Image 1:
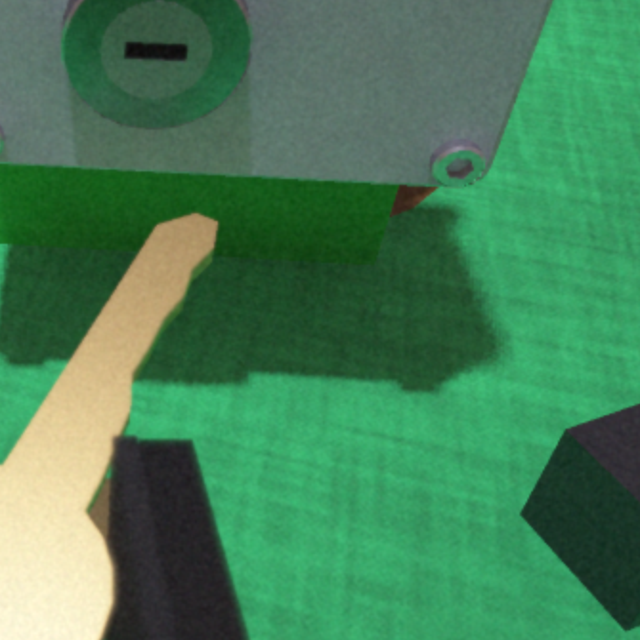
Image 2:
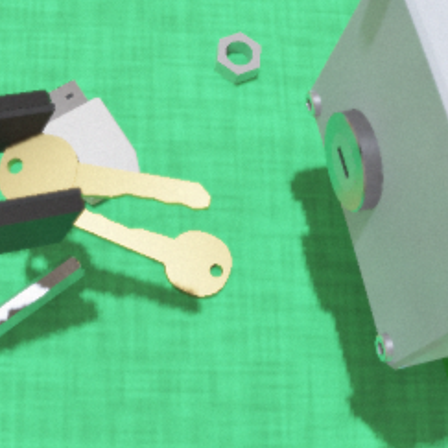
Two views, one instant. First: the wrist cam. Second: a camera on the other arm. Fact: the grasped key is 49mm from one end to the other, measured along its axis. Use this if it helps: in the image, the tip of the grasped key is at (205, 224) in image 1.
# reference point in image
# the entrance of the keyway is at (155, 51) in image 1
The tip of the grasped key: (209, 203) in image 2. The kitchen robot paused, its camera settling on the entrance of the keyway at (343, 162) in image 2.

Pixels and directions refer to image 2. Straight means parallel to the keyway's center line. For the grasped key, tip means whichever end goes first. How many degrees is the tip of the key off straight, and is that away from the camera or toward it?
21°, toward the camera

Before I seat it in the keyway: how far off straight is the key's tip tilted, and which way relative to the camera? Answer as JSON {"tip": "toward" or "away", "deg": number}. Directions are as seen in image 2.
{"tip": "toward", "deg": 21}

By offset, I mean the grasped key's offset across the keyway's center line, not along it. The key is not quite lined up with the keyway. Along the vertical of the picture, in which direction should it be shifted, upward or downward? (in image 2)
Upward

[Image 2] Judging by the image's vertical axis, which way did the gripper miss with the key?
Down
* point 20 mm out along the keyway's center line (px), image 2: (261, 177)
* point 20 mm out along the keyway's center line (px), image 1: (161, 144)
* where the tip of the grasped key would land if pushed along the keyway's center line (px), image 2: (347, 177)

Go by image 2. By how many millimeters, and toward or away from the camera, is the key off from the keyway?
1.0 mm toward the camera.

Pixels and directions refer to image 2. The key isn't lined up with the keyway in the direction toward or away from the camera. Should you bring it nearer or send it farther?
Farther
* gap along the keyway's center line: 33.1 mm
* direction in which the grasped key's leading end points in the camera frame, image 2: [0.95, 0.20, -0.25]

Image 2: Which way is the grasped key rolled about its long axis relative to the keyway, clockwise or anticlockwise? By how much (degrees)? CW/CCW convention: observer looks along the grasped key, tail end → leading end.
0°
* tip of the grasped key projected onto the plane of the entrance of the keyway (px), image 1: (186, 53)
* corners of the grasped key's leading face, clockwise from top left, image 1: (195, 213), (217, 221), (215, 236), (194, 227)
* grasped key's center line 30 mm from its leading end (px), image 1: (49, 484)
